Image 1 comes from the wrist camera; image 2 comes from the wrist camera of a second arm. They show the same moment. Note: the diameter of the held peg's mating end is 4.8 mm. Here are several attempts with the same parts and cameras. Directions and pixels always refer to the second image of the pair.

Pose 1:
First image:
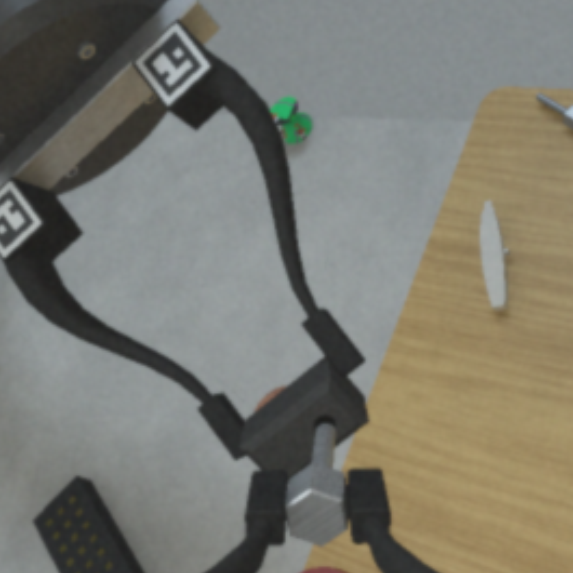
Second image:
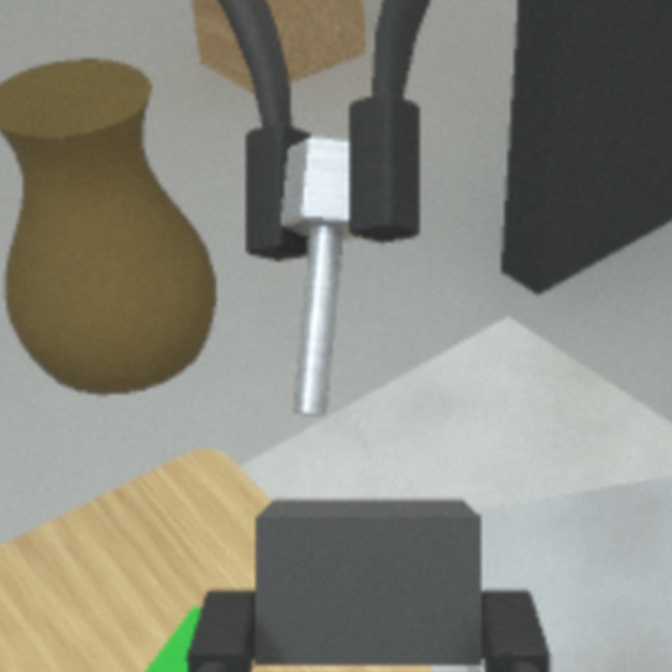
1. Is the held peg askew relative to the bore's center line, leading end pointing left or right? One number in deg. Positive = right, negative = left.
-5.4
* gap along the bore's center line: 1.19 cm

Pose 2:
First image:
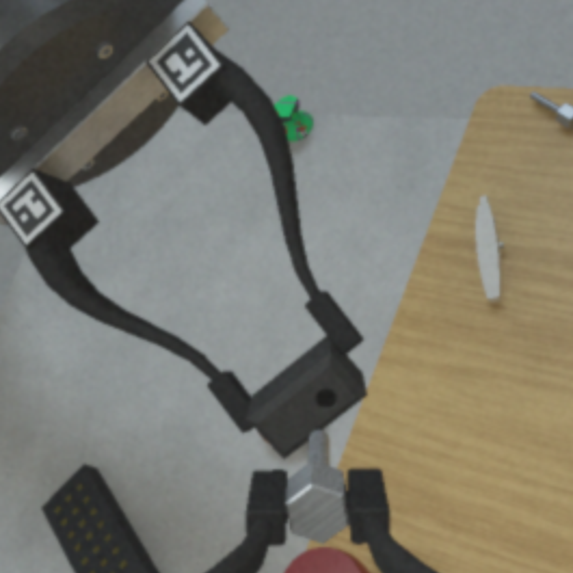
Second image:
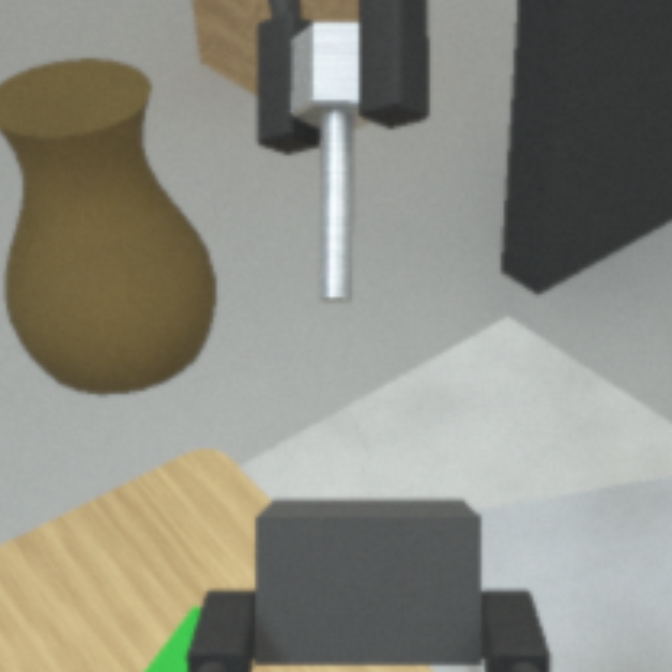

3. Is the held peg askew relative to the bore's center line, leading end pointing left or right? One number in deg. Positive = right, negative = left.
-0.7
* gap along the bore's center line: 2.81 cm

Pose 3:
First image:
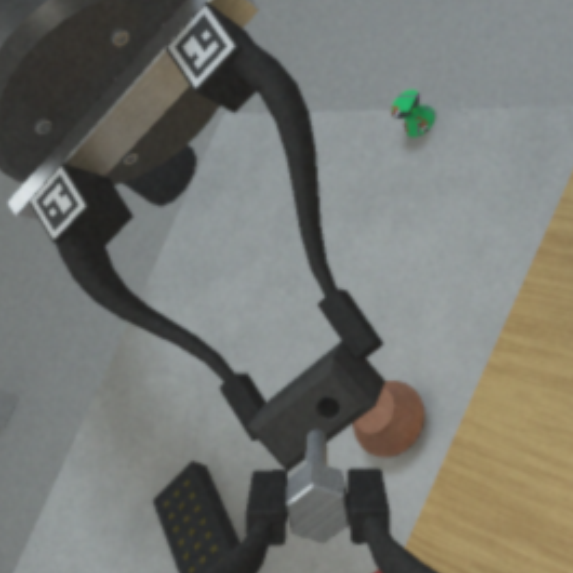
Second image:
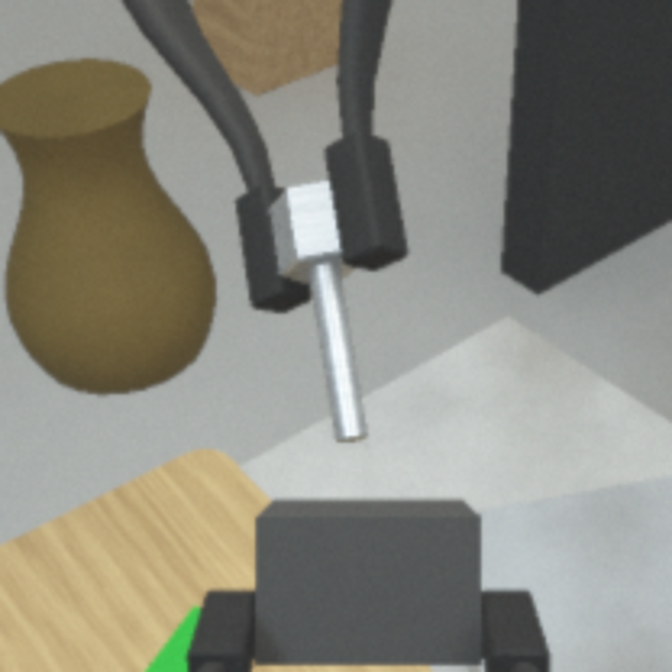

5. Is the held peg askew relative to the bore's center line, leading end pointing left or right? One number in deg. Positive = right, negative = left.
9.0
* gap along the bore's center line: 0.86 cm

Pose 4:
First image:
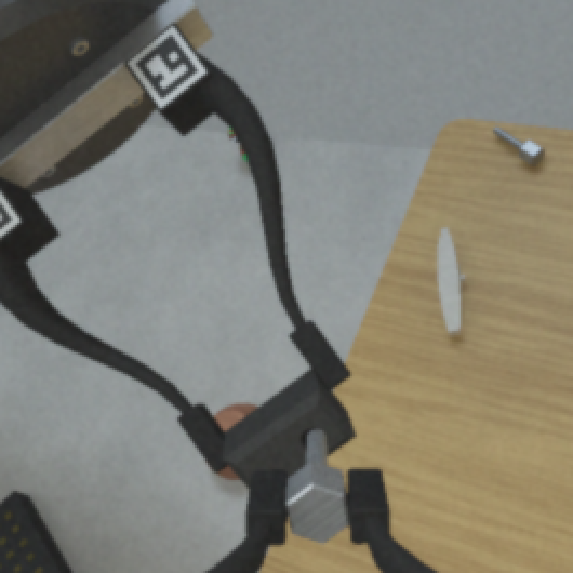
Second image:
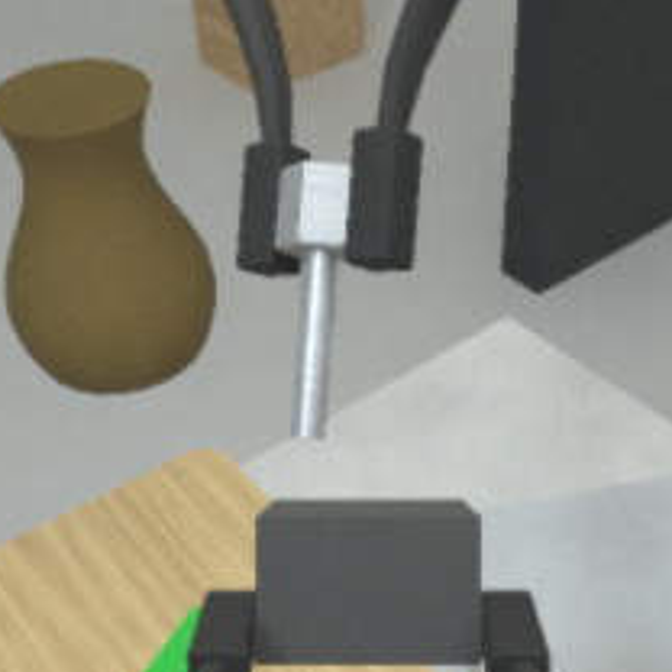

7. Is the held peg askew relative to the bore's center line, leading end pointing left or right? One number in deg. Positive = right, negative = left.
-4.4
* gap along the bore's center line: 0.84 cm
